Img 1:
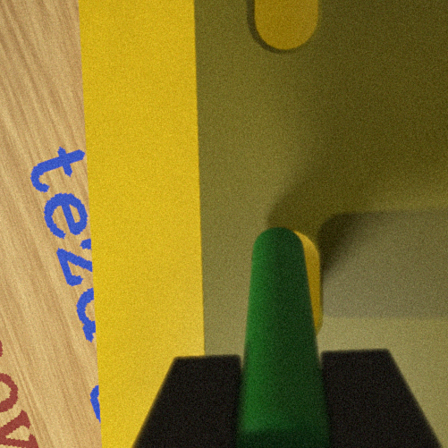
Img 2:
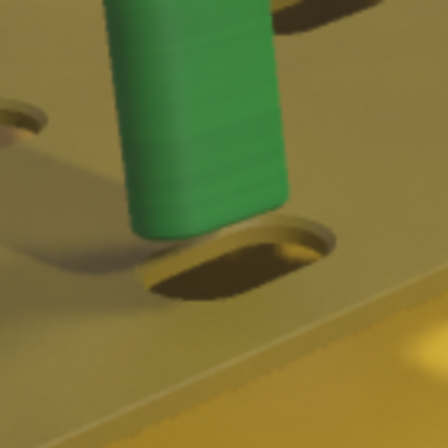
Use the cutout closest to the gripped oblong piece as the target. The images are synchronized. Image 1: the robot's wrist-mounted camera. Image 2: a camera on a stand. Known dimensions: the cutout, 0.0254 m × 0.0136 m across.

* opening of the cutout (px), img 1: (287, 288)
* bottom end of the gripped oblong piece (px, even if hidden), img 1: (279, 277)
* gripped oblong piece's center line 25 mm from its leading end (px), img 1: (281, 327)
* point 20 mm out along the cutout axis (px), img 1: (268, 319)
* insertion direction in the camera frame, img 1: [0.25, -0.15, 0.96]
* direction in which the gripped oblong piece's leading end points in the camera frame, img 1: [0.05, -0.21, 0.98]
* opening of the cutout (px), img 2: (236, 256)
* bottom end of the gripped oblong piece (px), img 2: (212, 219)
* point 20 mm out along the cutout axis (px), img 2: (233, 99)
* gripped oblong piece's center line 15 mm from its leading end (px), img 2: (197, 92)
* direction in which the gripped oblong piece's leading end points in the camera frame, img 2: [0.10, 0.92, 0.38]
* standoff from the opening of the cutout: 6.3 mm
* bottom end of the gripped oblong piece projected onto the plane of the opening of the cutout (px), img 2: (213, 268)
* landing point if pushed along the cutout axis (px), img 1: (285, 269)
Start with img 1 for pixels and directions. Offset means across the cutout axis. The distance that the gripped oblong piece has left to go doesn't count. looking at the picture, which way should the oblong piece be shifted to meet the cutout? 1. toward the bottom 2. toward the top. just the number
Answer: 1
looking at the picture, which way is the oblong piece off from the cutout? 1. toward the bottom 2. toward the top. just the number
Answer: 2
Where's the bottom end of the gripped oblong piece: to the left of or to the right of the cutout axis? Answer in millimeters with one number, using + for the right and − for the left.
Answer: -0.4
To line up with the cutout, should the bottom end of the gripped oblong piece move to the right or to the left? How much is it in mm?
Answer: 0.4 mm right
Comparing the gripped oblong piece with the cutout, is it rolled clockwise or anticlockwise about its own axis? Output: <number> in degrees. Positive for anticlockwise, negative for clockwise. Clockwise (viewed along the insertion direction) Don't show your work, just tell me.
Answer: 2
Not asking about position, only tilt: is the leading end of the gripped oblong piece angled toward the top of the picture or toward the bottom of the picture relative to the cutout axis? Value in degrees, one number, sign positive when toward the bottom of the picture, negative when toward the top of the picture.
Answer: -3
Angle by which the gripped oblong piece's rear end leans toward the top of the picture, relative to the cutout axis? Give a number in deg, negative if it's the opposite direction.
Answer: -3
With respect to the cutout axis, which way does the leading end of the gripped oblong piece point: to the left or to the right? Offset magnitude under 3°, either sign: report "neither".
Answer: left
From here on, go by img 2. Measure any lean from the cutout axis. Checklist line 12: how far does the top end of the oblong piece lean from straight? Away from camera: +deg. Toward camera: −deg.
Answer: 11°
